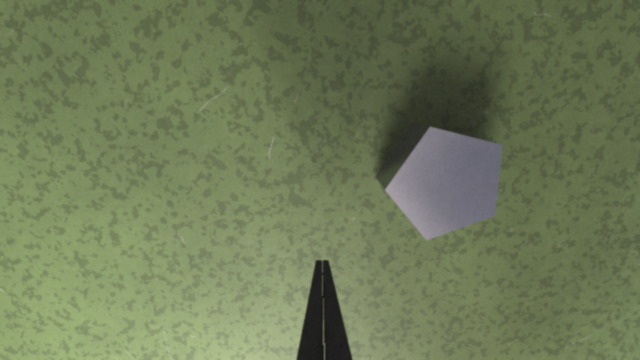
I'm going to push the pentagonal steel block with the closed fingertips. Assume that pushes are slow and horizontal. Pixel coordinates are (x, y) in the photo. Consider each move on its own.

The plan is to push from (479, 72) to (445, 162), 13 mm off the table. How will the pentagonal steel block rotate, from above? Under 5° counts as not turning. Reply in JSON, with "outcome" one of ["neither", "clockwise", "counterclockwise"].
{"outcome": "neither"}

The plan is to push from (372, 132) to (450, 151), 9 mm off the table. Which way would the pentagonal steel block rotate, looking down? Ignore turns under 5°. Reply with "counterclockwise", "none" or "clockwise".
clockwise

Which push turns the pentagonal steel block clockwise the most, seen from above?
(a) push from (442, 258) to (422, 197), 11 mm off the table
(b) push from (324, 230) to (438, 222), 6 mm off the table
(a)

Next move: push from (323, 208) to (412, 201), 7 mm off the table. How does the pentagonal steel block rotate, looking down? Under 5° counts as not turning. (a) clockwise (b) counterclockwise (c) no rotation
b

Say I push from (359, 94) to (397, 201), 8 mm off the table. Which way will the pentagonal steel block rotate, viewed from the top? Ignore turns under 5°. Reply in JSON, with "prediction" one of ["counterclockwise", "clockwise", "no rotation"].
{"prediction": "counterclockwise"}

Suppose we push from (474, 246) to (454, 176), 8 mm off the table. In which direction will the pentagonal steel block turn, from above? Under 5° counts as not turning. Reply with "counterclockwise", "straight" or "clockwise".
counterclockwise

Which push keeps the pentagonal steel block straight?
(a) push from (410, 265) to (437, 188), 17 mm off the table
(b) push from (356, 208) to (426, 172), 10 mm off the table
(a)

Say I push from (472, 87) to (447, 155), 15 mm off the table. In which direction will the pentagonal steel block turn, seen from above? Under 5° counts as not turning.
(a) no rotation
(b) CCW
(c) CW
a

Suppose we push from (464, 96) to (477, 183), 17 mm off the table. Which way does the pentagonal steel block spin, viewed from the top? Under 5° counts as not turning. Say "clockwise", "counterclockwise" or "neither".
clockwise

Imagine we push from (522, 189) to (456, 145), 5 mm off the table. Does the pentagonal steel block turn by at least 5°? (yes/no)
yes
